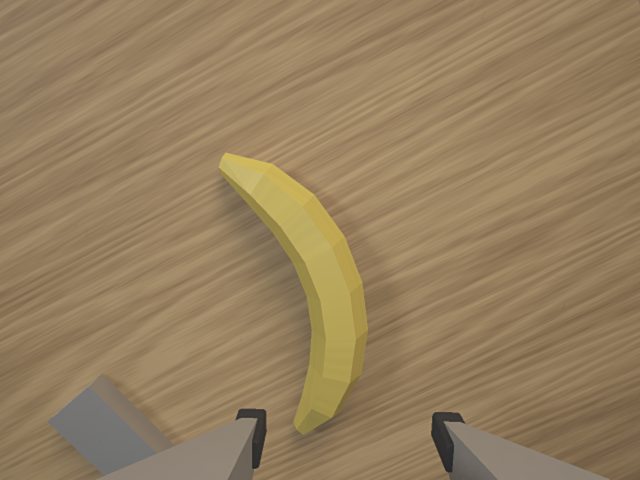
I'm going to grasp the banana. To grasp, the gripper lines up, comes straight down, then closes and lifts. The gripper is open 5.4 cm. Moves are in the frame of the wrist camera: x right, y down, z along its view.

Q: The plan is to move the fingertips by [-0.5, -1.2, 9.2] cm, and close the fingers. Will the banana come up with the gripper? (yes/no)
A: yes

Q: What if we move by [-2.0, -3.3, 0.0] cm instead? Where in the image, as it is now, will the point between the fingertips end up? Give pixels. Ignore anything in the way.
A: [286, 323]

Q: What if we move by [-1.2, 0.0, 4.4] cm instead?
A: [313, 378]

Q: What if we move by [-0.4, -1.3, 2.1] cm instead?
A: [334, 363]

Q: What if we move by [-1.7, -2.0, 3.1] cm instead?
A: [301, 339]

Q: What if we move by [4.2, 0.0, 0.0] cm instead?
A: [476, 422]

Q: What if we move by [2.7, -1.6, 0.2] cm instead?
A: [430, 372]

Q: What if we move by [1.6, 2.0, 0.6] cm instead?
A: [393, 472]

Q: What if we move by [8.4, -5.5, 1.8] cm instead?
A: [573, 254]
